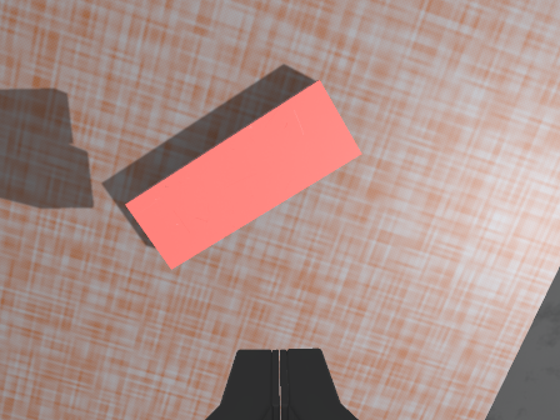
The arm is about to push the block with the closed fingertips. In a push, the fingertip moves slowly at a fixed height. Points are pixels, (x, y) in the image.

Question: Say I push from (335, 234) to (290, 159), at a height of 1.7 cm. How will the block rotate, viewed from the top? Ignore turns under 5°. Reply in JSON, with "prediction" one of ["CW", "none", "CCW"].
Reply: {"prediction": "CCW"}
